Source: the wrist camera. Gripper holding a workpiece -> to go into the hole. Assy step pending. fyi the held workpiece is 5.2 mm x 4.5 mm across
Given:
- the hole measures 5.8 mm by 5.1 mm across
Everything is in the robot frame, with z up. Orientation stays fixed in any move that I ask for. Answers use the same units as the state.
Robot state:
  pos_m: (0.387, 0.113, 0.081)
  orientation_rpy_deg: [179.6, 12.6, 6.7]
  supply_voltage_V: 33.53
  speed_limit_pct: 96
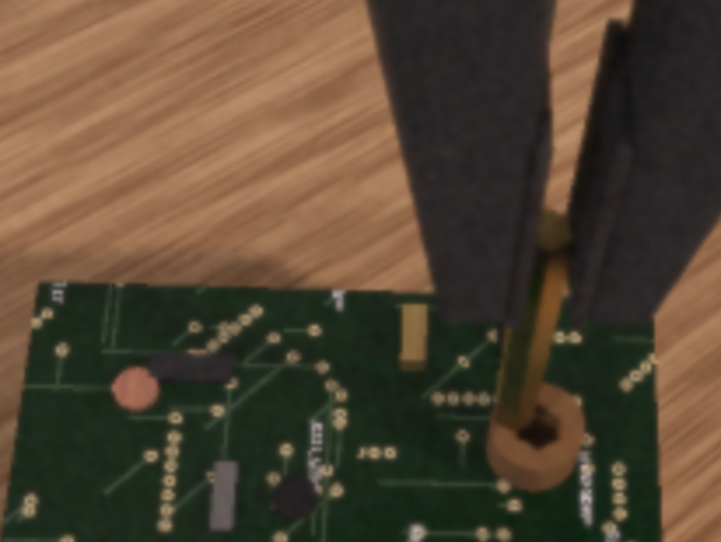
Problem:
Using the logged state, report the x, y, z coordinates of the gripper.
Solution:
(0.387, 0.113, 0.081)
